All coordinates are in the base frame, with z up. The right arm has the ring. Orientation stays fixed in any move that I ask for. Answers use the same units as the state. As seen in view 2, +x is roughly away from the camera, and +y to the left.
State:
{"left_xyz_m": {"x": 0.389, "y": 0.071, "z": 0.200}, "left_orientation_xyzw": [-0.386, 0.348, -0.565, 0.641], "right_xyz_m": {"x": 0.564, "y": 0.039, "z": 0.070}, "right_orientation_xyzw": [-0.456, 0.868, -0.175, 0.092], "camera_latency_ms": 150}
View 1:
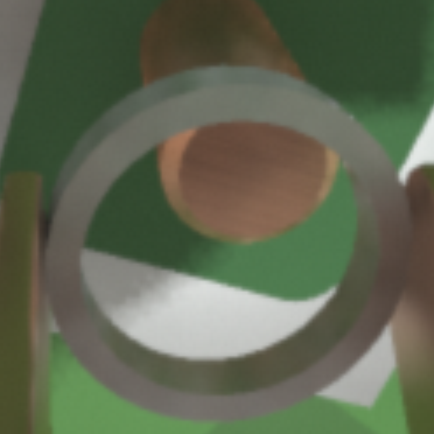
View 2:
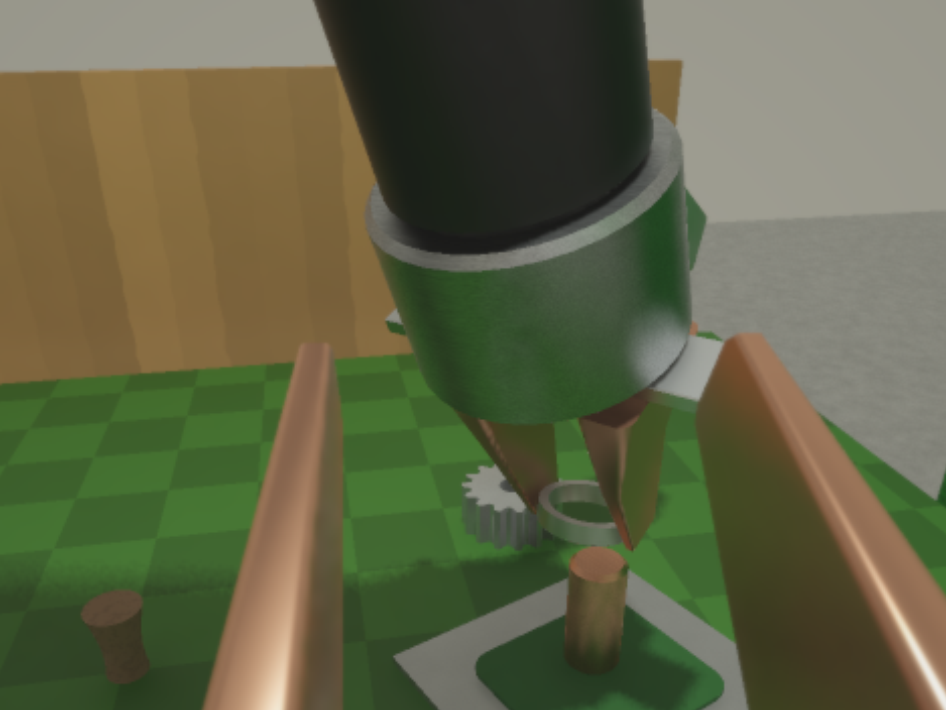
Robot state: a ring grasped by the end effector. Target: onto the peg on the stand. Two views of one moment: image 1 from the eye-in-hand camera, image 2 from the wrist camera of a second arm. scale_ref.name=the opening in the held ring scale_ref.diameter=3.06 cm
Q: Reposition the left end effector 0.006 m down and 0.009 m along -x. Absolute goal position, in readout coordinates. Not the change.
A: {"x": 0.380, "y": 0.071, "z": 0.194}
